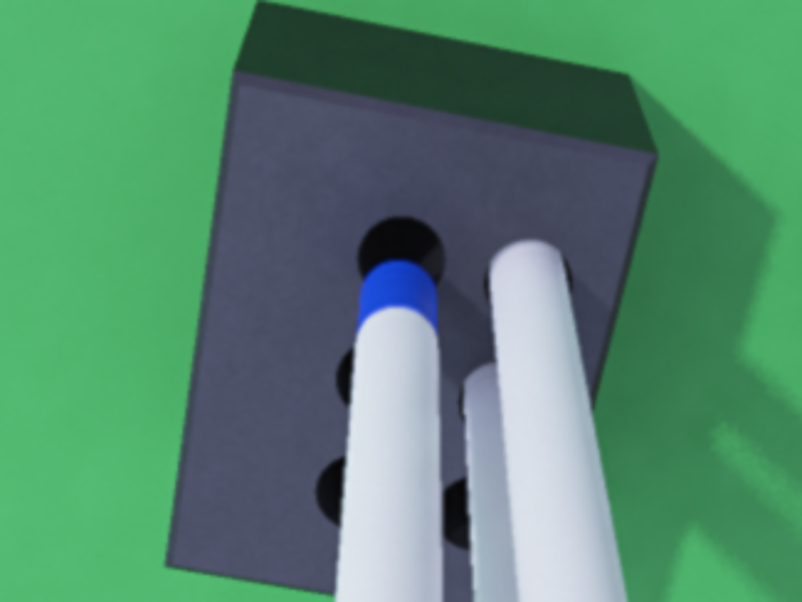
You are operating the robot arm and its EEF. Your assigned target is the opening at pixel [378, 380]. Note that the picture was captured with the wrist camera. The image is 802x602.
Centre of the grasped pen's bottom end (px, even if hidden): (398, 294)
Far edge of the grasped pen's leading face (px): (397, 320)
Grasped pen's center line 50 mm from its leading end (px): (391, 529)
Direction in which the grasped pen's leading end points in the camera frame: [0.00, -0.53, 0.85]
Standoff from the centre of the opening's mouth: 0.003 m
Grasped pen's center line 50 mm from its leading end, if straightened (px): (391, 529)
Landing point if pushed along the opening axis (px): (399, 284)
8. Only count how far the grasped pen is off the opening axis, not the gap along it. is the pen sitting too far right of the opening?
yes
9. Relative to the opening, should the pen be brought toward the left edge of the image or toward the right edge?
It should be brought toward the left edge.
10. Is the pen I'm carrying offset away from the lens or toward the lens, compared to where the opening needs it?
It's offset toward the lens.
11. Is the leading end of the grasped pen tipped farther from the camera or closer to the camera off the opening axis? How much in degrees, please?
0.0°
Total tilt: 0.0°
